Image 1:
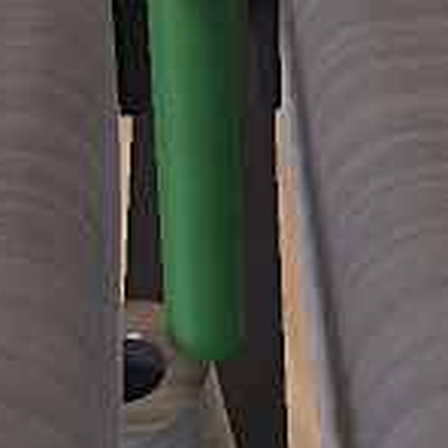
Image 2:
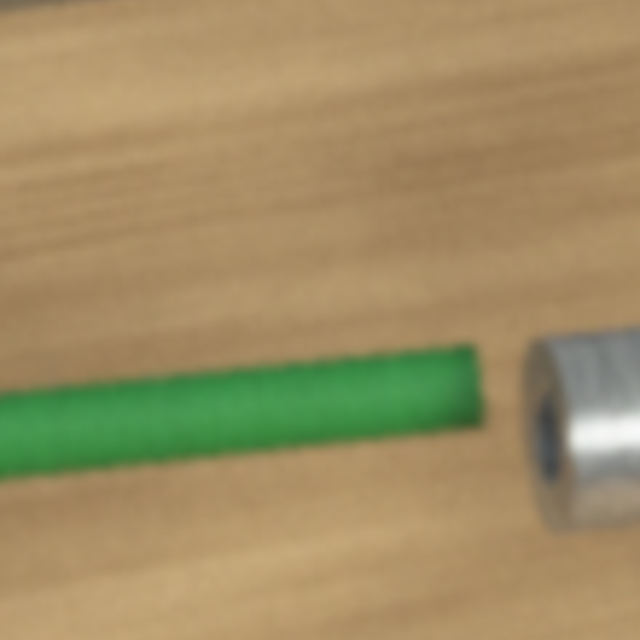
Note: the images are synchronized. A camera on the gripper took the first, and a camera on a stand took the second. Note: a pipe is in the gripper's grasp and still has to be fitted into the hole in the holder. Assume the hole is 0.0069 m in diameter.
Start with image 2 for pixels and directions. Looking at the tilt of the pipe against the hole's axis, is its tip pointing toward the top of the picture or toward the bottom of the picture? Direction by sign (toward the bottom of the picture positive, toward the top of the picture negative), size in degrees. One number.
0
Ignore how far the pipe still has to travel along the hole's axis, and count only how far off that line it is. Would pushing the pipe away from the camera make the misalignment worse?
Yes
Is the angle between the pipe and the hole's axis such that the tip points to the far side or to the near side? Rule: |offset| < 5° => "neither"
Near side
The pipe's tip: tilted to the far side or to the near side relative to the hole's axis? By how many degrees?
Near side, 10°
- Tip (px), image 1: (205, 333)
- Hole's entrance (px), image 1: (125, 367)
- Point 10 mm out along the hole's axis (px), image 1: (101, 288)
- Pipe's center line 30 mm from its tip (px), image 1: (192, 41)
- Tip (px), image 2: (480, 386)
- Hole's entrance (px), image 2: (546, 436)
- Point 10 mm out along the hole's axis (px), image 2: (414, 451)
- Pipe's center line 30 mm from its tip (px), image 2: (72, 429)
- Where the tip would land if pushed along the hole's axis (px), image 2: (519, 381)
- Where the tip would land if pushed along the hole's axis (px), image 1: (211, 357)
